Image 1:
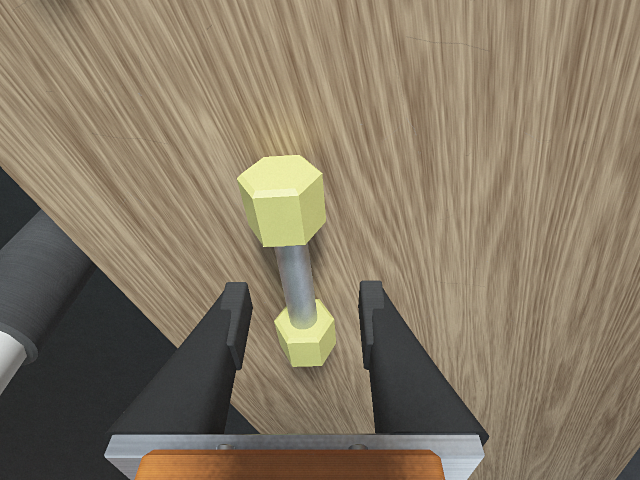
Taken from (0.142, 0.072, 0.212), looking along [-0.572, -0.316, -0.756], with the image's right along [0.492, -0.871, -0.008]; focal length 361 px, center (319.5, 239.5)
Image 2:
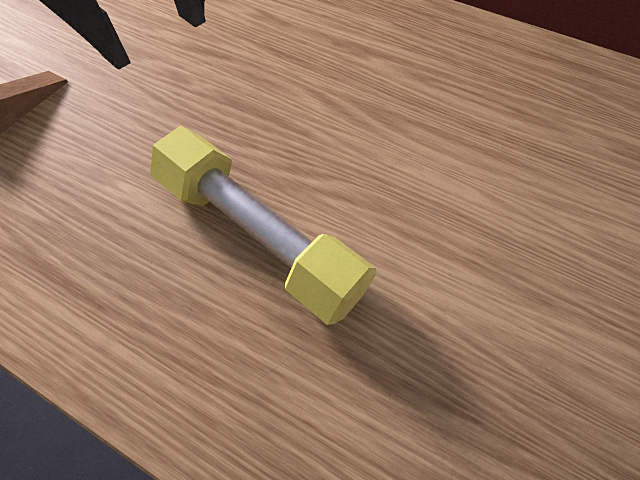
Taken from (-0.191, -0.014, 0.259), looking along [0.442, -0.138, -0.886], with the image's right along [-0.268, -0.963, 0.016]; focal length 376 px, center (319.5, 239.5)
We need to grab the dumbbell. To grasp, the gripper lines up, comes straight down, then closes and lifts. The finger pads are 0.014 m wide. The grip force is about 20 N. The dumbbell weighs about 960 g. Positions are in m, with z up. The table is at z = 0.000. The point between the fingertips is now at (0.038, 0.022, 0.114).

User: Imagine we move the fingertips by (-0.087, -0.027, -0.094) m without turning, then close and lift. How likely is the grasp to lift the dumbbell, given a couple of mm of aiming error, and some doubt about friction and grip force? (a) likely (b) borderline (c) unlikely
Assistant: a

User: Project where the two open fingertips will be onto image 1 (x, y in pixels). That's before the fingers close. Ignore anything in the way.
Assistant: (258, 276) and (316, 276)

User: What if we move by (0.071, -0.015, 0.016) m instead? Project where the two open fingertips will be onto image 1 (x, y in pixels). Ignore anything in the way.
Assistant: (385, 214) and (545, 212)

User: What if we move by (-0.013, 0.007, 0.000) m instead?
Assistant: (224, 307) and (329, 306)
